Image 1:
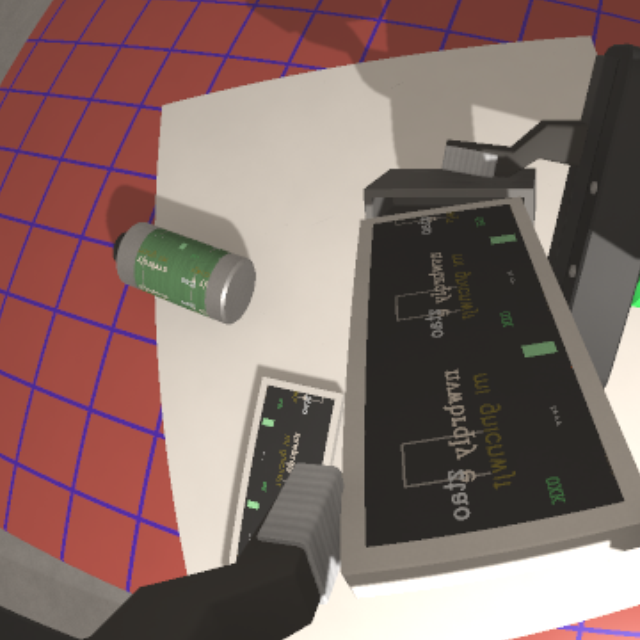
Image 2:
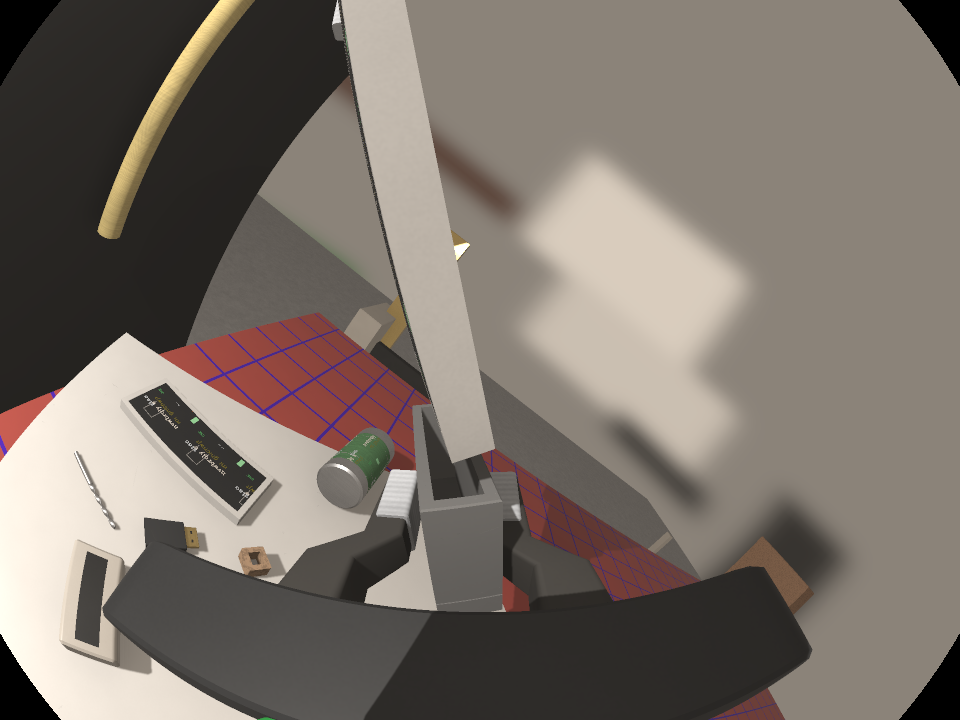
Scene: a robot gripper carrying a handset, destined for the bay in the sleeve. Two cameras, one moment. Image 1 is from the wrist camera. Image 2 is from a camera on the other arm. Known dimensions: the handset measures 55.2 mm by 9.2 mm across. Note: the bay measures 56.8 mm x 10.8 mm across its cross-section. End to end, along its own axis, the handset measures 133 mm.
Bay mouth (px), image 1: (446, 211)
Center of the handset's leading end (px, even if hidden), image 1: (442, 219)
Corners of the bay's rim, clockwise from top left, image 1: (371, 197), (524, 197), (524, 225), (373, 225)
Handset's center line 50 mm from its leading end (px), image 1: (454, 300)
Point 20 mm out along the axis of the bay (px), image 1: (437, 226)
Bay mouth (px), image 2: (444, 440)
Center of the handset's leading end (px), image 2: (445, 391)
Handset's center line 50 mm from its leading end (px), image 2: (397, 199)
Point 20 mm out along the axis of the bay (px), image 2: (439, 372)
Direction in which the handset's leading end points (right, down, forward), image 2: [0.17, 0.87, 0.47]
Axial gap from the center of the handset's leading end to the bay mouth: 15 mm
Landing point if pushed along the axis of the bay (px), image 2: (448, 441)
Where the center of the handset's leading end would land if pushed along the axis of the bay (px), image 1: (449, 208)
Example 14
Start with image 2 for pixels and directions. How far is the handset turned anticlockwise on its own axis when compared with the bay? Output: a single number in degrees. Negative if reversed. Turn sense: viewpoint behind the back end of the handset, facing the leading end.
4
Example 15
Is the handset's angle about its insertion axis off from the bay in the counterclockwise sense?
Yes.
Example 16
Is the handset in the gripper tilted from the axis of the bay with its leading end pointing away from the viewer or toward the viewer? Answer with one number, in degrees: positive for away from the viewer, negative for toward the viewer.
14
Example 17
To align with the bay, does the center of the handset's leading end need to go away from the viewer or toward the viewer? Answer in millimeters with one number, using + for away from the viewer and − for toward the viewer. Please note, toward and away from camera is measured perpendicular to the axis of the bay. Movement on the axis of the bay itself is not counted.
1
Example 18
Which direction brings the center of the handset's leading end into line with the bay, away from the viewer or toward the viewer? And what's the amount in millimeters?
Away, 1 mm
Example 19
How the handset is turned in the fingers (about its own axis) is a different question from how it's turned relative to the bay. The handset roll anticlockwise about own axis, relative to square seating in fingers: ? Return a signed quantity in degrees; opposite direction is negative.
3
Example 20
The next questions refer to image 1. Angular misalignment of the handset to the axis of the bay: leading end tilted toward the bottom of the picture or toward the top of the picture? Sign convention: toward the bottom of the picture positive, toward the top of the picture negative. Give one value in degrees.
-11
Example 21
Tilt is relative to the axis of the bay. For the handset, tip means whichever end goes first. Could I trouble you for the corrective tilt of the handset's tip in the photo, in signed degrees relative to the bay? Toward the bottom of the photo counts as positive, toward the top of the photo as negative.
+11°
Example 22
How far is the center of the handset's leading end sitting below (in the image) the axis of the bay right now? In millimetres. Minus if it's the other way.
-1
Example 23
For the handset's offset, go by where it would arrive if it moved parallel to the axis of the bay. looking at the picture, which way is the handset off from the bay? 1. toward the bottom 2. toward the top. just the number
2
